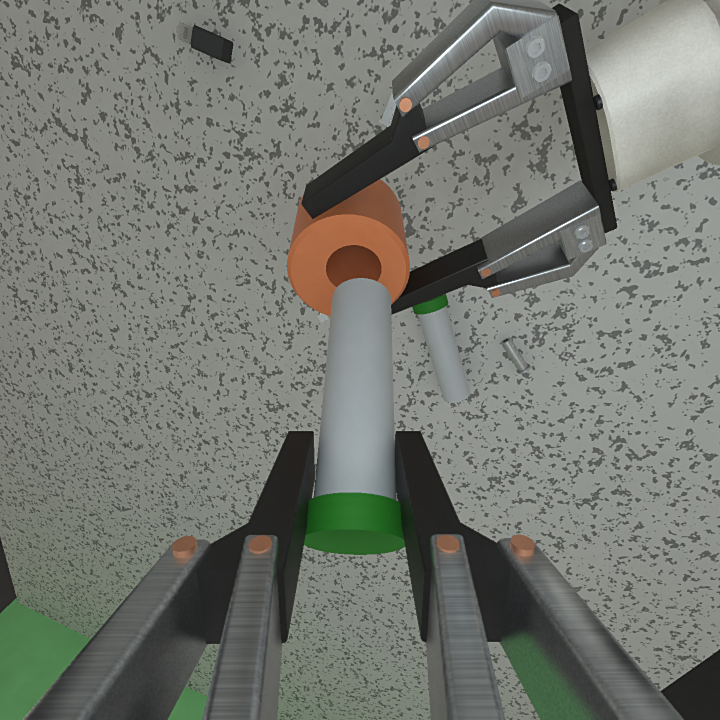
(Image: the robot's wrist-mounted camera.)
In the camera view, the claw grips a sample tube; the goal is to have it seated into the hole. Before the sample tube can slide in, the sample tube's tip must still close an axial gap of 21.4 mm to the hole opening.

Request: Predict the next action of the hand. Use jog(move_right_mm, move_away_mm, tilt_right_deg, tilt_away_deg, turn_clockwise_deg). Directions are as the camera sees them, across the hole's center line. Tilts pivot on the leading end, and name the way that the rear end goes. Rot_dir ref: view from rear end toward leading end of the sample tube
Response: jog(-3.6, -0.8, 2, -7, 0)
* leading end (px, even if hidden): (361, 298)
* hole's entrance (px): (353, 269)
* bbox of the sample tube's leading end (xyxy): [335, 278, 387, 316]
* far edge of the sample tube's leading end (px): (361, 316)
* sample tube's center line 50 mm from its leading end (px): (358, 393)
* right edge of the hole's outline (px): (381, 269)
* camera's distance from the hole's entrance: 20.4 cm
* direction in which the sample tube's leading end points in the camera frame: [0.03, -0.80, 0.60]
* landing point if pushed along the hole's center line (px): (361, 271)
